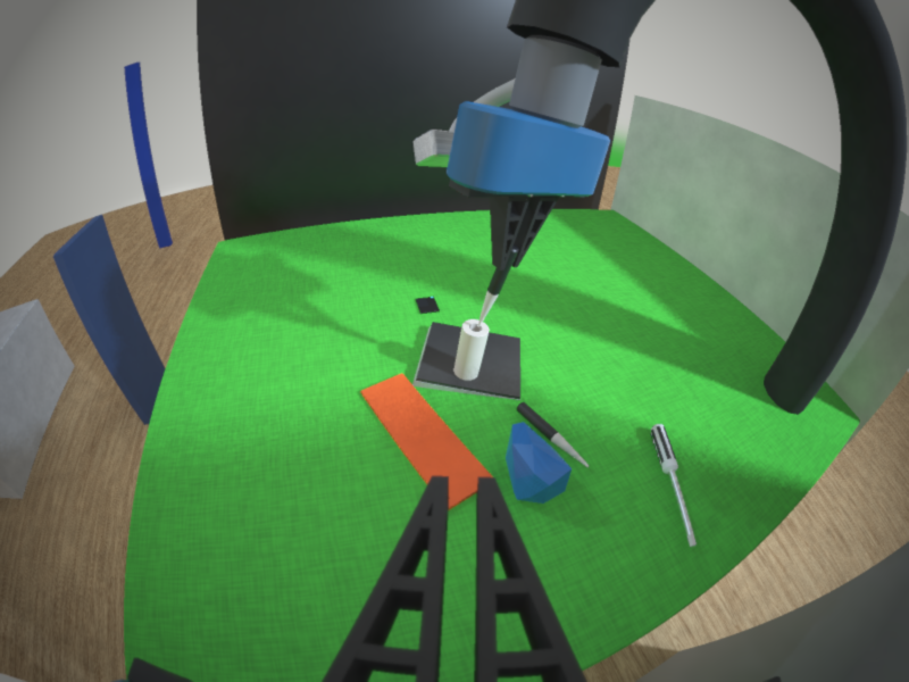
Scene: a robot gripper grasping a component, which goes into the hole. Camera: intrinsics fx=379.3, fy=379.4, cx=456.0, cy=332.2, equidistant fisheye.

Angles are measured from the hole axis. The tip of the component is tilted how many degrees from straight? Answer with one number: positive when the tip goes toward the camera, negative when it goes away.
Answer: -4°
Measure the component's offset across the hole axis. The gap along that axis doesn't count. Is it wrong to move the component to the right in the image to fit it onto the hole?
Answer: Yes
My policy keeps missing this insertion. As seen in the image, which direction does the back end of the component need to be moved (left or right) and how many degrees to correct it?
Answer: Left, 8 degrees
